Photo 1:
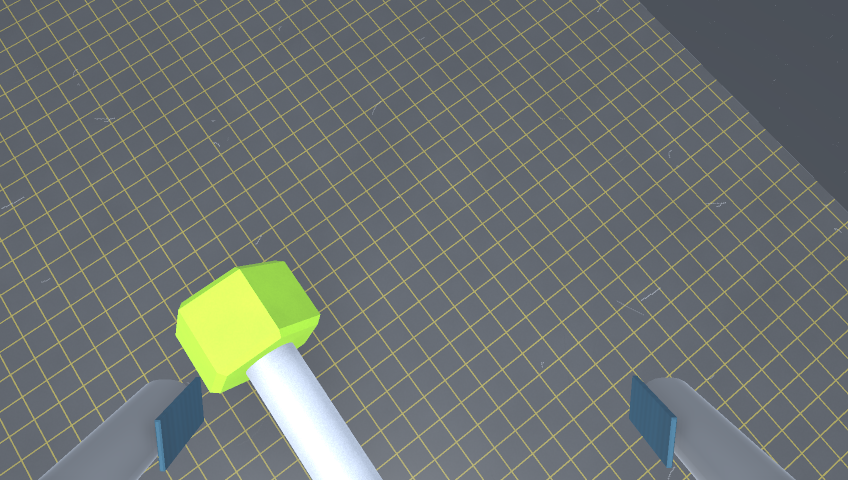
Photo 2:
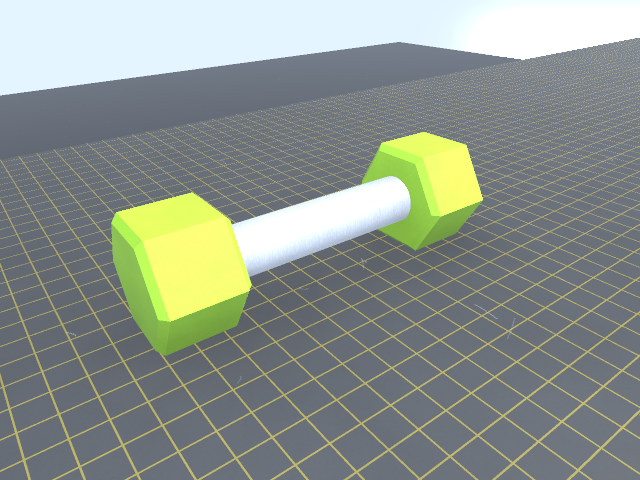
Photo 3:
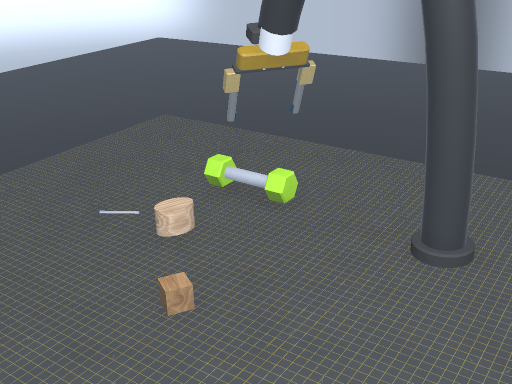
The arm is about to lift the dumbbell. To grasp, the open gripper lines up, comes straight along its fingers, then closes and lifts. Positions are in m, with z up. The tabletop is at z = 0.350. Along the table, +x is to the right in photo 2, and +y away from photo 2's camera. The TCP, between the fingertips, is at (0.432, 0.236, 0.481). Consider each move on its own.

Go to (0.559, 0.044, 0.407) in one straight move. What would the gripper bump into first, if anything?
Nothing

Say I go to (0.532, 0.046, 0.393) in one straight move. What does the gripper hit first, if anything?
Nothing

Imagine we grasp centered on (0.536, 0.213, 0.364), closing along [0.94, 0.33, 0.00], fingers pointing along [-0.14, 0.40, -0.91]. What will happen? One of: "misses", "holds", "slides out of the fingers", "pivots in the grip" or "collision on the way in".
collision on the way in

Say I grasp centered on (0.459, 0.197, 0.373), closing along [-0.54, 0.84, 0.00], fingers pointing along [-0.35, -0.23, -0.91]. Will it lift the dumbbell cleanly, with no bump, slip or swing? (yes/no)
yes

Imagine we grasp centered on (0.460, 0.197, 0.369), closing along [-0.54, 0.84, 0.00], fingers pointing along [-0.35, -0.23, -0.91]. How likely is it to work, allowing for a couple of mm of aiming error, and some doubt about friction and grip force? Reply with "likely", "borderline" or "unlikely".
likely

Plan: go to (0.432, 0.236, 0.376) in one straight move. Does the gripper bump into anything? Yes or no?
Yes

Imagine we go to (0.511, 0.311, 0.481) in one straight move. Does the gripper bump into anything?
No
